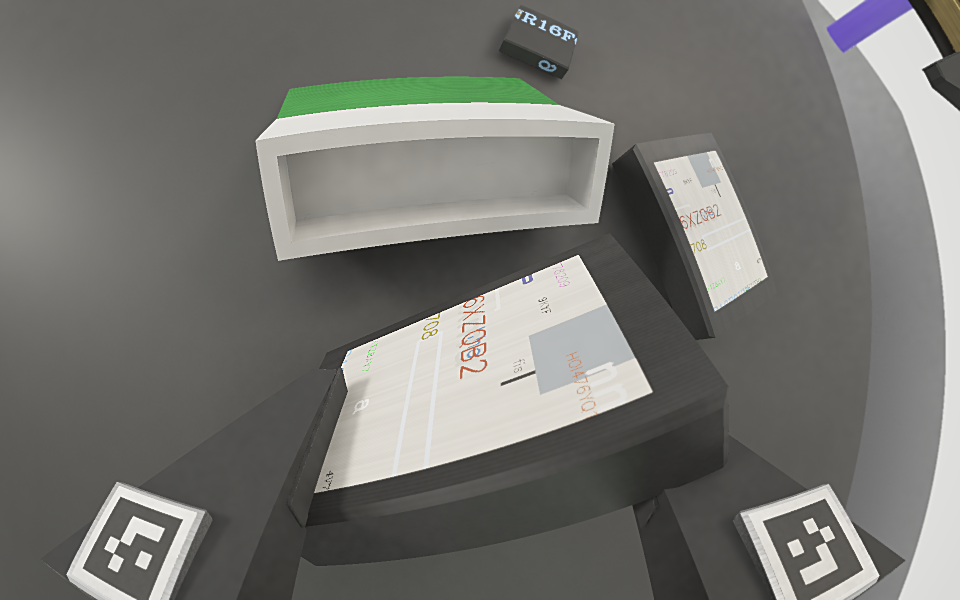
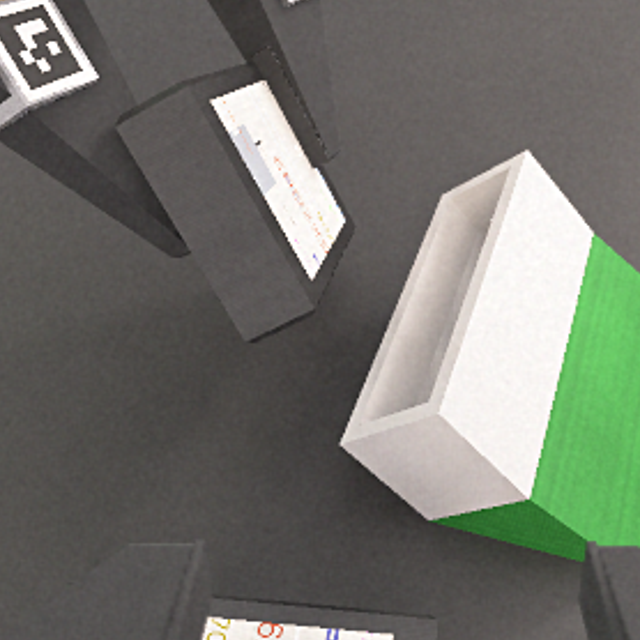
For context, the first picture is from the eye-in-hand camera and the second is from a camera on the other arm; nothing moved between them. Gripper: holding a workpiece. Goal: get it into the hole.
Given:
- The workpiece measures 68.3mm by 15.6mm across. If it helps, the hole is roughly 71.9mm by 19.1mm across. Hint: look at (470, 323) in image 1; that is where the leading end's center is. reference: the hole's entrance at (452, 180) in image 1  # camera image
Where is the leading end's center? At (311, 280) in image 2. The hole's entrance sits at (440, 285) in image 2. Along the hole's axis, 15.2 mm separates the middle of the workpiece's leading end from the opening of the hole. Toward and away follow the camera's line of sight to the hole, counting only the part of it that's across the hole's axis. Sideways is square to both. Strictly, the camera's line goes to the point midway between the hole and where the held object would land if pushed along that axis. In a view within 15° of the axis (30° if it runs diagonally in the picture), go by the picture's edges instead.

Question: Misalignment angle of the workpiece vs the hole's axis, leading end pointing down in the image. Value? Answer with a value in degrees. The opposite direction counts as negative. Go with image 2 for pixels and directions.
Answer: +16

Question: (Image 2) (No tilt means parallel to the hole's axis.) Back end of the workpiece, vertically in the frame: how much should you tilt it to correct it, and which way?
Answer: 16°, down

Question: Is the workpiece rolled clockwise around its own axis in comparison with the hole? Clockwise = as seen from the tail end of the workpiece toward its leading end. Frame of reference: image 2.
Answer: No

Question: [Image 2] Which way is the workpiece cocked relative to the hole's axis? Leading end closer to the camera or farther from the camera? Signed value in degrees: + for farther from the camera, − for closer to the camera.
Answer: -9

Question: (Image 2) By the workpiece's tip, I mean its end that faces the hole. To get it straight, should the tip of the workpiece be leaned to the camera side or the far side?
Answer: Lean it 9° to the far side.

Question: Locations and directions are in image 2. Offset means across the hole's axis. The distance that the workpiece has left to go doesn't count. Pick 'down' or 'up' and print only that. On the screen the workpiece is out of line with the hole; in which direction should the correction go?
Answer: up

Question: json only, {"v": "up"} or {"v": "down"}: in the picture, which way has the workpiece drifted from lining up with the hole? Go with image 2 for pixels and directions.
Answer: {"v": "down"}

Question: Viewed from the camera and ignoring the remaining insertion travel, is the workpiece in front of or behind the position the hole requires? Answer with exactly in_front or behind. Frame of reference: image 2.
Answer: behind

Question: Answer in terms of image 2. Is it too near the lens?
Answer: No

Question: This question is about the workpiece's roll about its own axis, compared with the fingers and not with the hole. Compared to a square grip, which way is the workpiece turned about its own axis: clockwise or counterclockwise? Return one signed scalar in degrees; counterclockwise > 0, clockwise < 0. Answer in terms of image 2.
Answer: +26
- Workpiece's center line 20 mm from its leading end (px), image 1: (470, 384)
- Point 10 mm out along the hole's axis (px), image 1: (465, 196)
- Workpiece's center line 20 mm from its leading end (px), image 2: (267, 202)
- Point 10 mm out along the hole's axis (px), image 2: (411, 254)
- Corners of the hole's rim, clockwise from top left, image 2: (449, 198), (510, 166), (428, 402), (358, 425)
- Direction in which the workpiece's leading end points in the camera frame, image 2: [0.45, 0.83, 0.32]
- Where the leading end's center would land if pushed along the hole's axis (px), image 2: (356, 323)
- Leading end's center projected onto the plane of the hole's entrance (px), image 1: (452, 286)
